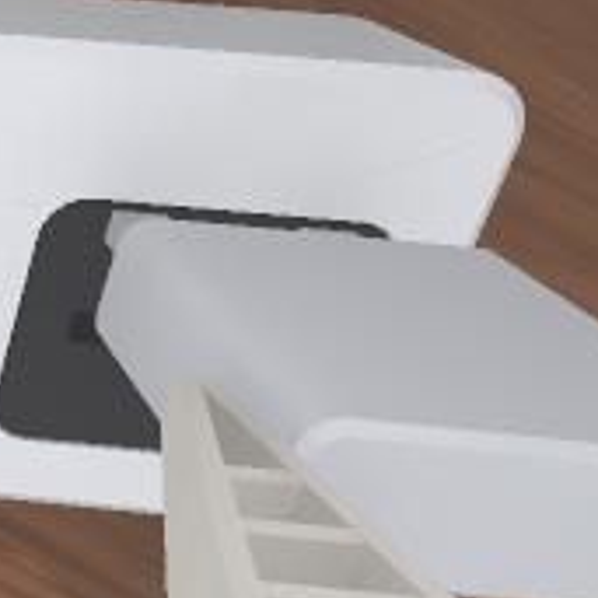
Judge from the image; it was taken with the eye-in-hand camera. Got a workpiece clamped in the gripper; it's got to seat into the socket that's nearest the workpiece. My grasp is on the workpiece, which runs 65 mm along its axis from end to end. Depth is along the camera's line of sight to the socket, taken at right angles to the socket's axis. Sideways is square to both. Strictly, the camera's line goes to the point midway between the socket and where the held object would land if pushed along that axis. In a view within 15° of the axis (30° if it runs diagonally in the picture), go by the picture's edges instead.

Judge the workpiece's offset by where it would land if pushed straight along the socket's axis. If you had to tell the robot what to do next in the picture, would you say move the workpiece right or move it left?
I'd say move it left.
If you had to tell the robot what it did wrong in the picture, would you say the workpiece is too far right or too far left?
I'd say it's too far right.
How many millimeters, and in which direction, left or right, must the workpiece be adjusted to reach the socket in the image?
11 mm, left
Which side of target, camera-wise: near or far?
Near.
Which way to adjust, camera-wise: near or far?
Far.
